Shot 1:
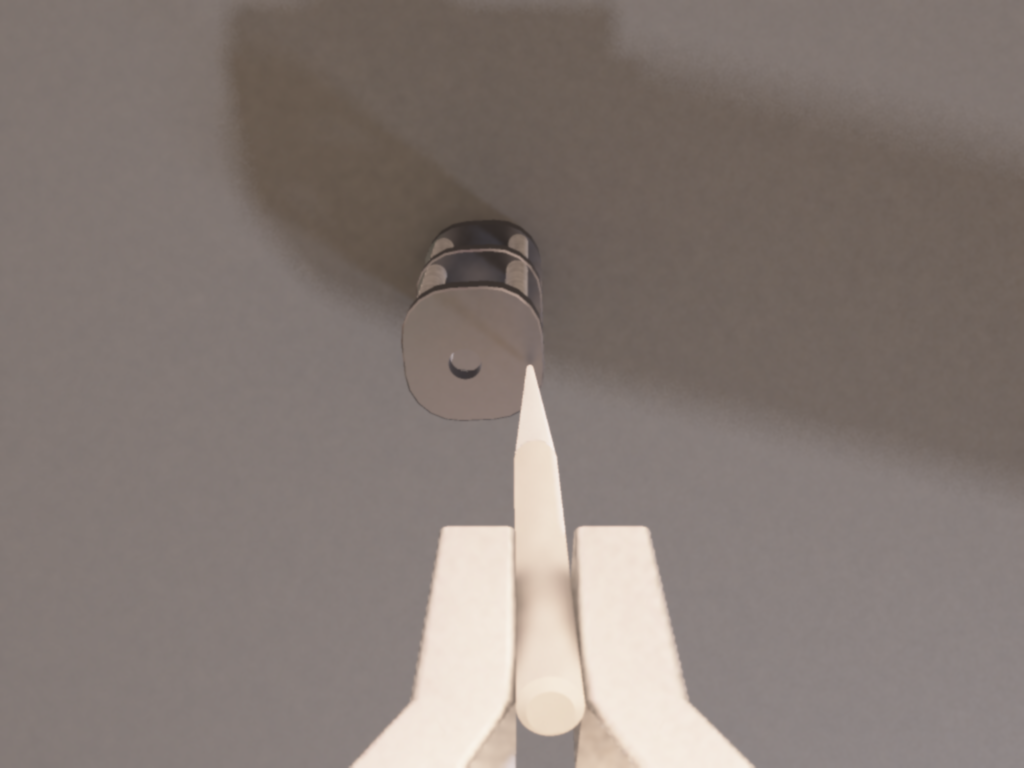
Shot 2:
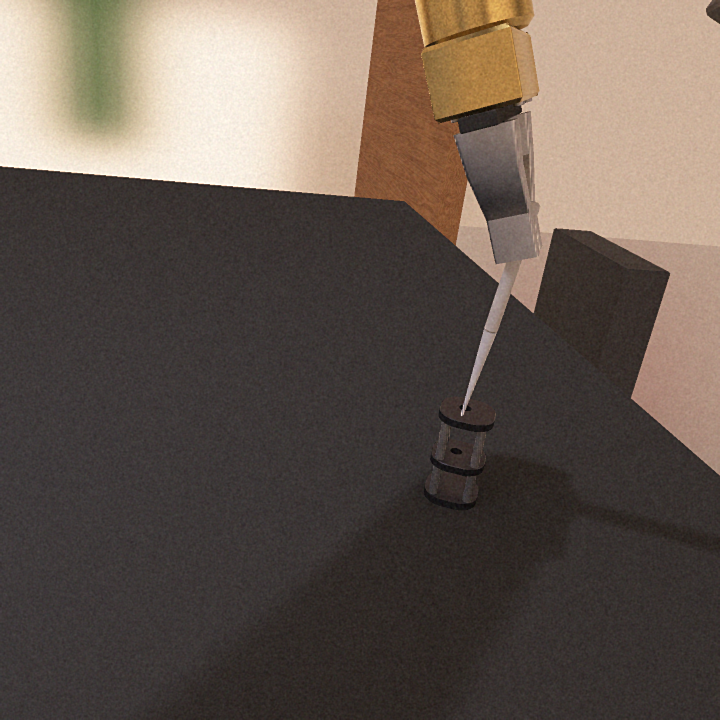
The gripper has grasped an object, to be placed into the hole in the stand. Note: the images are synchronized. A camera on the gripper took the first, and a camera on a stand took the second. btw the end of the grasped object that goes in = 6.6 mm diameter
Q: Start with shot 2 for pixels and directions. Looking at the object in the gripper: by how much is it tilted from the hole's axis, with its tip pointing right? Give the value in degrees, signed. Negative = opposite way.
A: -6.1

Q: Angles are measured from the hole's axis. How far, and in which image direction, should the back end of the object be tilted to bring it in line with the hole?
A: 6.1° to the left

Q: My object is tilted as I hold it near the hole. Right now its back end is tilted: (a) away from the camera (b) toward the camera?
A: b

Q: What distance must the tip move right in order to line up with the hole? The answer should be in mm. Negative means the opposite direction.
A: +1

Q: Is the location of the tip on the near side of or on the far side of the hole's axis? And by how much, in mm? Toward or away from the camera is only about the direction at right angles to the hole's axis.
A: Near side, 14 mm
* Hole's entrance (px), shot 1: [465, 364]
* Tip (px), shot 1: [529, 368]
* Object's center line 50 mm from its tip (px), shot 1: [535, 455]
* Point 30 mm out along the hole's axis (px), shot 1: [454, 426]
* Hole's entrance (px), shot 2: [465, 408]
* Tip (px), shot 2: [461, 415]
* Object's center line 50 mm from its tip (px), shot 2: [489, 332]
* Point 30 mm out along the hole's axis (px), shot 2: [475, 359]
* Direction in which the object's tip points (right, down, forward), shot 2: [-0.22, 0.87, 0.44]
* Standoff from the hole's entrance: 2 mm
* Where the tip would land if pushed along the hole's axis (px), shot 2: [461, 418]
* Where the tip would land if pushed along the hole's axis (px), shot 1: [529, 364]

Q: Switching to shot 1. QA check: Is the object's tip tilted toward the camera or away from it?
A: The tip is tilted 6.3° away from the camera.

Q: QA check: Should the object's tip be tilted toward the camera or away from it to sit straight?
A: The tip should be tilted 6.3° toward the camera.
